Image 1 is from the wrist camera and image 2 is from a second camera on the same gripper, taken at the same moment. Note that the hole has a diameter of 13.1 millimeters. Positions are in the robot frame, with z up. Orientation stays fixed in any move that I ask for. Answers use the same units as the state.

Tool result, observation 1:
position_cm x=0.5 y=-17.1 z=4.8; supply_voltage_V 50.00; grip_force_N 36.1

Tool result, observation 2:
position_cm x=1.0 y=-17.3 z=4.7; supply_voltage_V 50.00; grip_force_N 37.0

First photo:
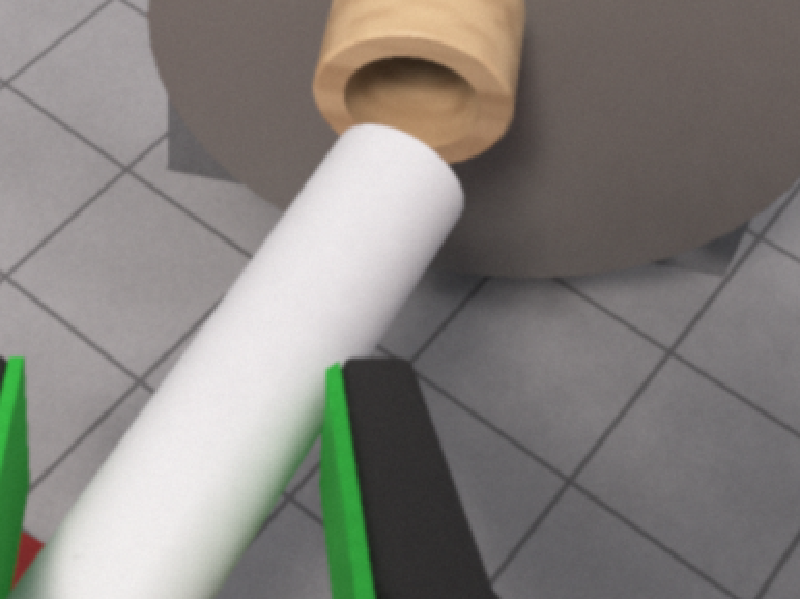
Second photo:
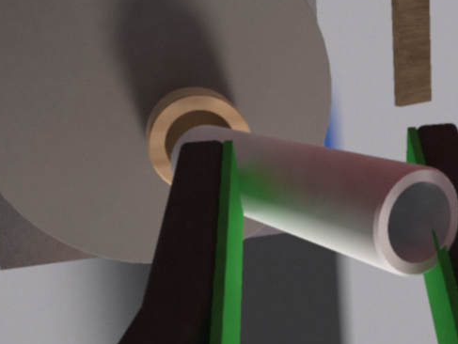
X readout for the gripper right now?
1.0
